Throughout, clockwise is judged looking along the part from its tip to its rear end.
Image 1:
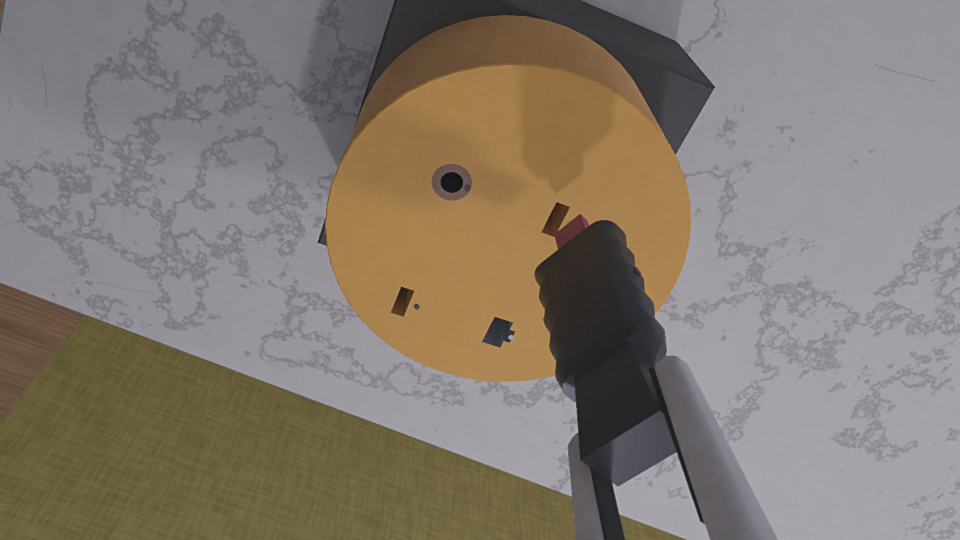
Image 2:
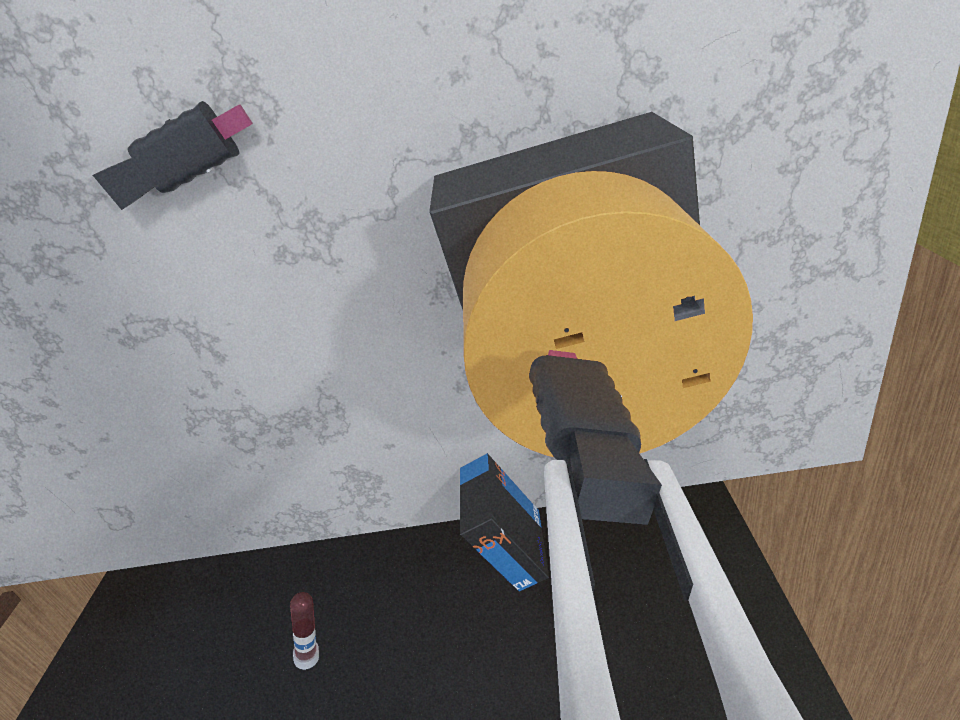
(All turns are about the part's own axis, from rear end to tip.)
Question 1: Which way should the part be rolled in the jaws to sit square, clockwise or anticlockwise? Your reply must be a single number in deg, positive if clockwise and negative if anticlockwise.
8
